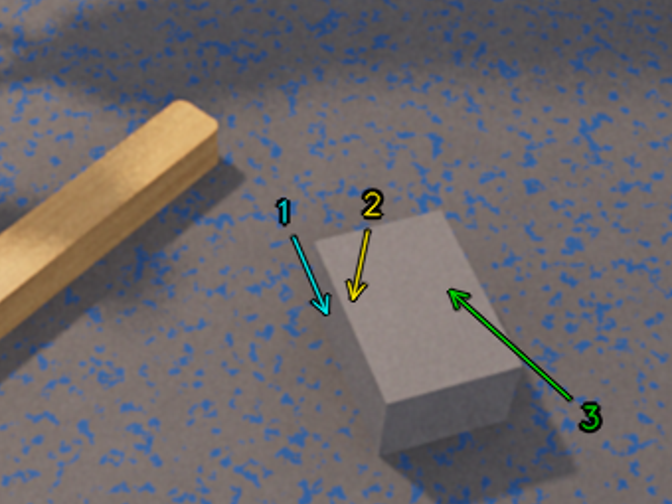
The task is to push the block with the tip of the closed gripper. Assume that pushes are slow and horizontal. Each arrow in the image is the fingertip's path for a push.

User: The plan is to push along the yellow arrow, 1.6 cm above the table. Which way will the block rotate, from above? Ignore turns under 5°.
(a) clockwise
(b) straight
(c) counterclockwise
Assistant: c
